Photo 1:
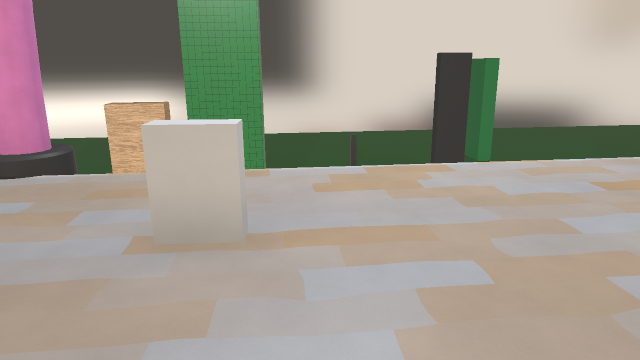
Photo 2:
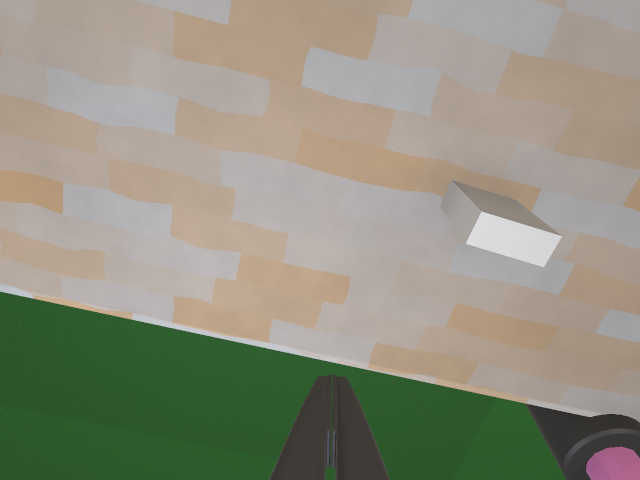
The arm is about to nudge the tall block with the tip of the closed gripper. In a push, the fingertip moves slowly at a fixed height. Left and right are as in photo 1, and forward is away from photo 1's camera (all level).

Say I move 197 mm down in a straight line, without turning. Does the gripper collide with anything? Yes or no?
No

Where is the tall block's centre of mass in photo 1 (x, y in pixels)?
(198, 181)
